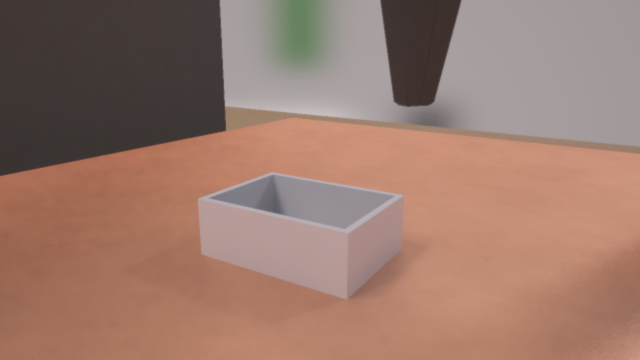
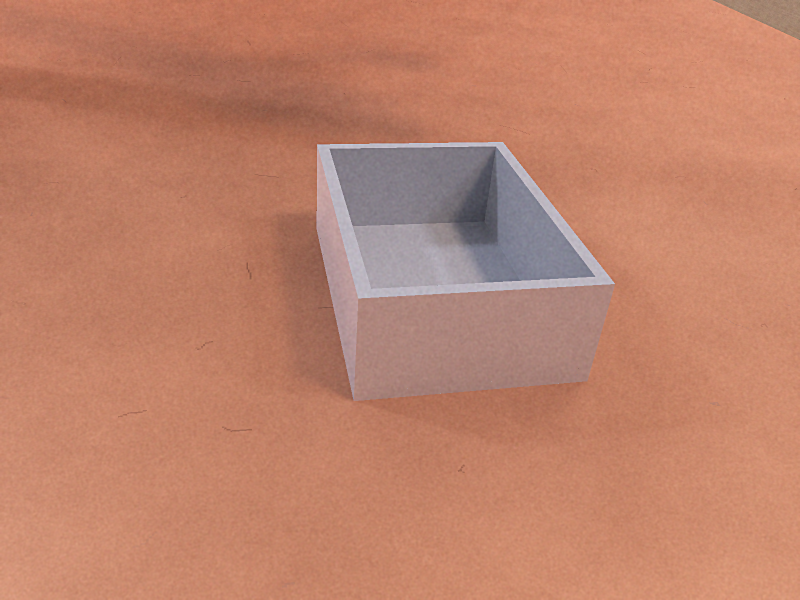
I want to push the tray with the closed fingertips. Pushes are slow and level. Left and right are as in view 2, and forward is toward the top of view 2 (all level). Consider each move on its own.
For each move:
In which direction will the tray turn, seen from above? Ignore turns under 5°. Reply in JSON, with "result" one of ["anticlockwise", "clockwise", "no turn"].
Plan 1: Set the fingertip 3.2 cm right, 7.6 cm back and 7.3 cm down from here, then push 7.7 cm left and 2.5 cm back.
{"result": "no turn"}
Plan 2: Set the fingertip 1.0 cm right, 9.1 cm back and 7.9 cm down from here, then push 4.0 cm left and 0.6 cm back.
{"result": "no turn"}
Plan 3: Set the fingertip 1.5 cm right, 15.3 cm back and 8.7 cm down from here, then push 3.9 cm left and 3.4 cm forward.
{"result": "no turn"}
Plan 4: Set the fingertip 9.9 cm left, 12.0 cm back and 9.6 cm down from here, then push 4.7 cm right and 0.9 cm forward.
{"result": "anticlockwise"}
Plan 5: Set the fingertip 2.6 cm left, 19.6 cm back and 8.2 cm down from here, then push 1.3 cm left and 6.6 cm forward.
{"result": "no turn"}
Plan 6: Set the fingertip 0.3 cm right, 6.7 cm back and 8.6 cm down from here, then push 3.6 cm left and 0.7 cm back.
{"result": "anticlockwise"}
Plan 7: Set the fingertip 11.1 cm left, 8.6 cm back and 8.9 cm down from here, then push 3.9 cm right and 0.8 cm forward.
{"result": "clockwise"}
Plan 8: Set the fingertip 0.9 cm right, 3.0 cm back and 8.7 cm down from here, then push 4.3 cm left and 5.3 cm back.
{"result": "anticlockwise"}
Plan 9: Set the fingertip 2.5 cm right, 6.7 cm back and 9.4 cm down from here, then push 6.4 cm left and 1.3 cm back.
{"result": "anticlockwise"}
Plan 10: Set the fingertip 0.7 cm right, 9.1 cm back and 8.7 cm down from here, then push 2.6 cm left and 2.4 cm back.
{"result": "clockwise"}
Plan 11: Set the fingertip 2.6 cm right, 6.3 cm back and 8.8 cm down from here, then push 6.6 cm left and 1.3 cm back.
{"result": "anticlockwise"}
